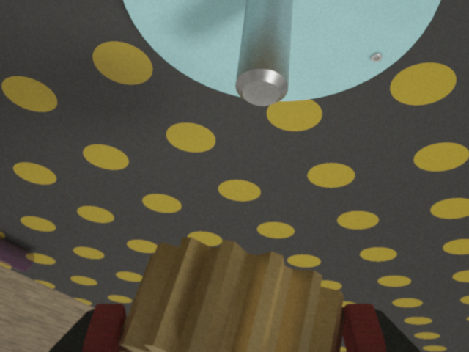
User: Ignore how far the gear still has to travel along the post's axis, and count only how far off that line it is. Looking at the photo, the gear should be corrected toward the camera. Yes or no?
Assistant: Yes
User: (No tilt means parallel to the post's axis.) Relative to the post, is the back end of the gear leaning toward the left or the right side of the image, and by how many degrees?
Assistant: Toward the left side, 10 degrees
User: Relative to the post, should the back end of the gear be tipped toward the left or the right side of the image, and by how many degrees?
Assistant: Toward the right side, 10 degrees
